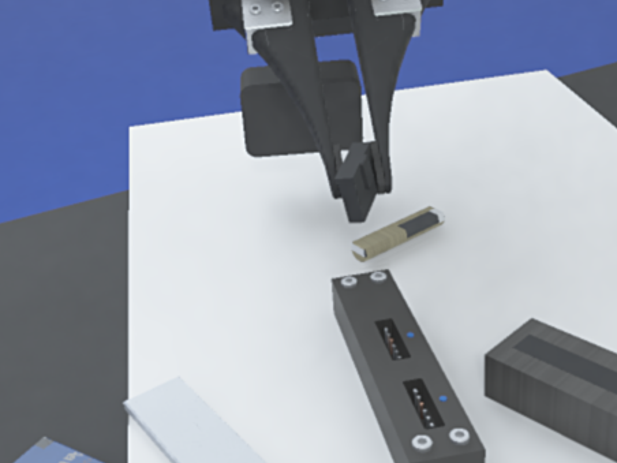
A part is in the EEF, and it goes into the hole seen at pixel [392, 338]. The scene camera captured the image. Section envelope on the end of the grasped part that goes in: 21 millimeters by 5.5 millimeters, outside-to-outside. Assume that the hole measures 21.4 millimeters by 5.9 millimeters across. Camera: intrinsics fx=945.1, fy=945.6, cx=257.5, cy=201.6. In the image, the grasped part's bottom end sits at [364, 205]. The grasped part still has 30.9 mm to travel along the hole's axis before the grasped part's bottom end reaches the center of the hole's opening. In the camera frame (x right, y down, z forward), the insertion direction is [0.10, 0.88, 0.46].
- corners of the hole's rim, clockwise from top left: [373, 321], [392, 318], [411, 357], [392, 361]
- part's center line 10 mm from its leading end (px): [357, 179]
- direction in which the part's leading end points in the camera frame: [0.28, 0.84, 0.47]
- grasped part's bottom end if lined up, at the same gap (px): [388, 253]
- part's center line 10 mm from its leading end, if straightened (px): [363, 177]
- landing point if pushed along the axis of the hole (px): [368, 286]
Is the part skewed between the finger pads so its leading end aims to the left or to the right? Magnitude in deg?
10.5° right
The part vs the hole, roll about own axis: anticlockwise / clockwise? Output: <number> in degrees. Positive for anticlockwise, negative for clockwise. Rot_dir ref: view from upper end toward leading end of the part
-28.8
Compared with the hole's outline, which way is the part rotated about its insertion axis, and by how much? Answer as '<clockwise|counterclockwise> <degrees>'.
clockwise 28.8
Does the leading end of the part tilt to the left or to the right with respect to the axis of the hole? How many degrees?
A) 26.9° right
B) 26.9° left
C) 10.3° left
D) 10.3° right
D
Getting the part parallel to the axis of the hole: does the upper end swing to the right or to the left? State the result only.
right
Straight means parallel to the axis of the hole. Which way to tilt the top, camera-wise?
Away from the camera.
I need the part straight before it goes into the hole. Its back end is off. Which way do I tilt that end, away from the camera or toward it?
Away from the camera.
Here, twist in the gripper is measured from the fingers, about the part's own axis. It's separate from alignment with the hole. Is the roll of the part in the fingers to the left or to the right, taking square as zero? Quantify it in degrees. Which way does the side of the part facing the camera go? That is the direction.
22.4° left
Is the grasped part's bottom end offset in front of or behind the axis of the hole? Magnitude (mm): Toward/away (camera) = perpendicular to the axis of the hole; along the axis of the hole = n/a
30 mm behind
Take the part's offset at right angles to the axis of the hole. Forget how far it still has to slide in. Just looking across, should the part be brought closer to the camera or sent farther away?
closer
